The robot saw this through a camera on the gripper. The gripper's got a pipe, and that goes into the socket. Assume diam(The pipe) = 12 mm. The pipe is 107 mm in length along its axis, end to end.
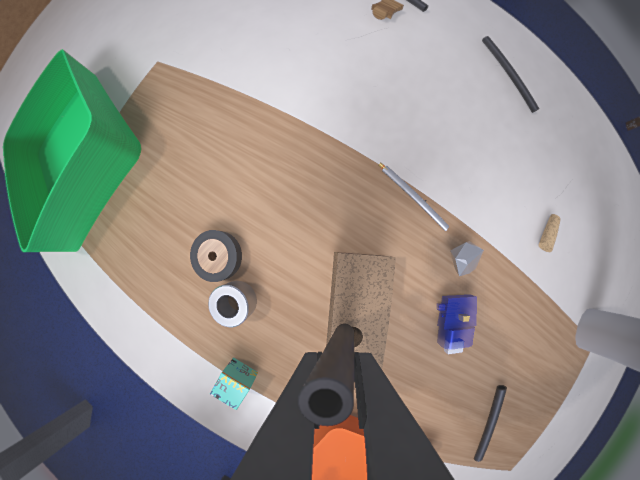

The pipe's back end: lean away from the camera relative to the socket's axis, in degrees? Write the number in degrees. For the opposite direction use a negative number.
-13
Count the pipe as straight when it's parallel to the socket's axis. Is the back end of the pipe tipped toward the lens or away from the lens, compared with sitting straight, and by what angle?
Toward the lens, 13°
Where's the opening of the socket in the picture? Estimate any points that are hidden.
(351, 337)
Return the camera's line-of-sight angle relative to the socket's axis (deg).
21 degrees
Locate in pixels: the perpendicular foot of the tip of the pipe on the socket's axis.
(351, 338)
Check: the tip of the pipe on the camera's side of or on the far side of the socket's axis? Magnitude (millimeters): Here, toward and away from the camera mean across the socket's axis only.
Camera's side, 5.2 mm
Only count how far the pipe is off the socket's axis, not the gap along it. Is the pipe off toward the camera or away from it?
toward
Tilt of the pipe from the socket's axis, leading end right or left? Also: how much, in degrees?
Right, 4 degrees
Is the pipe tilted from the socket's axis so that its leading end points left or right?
Right
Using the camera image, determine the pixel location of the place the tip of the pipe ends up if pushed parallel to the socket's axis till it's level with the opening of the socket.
(344, 331)
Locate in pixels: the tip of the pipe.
(344, 333)
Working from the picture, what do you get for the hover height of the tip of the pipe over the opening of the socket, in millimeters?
2.2 mm
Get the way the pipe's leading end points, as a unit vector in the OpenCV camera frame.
[0.13, 0.21, 0.97]
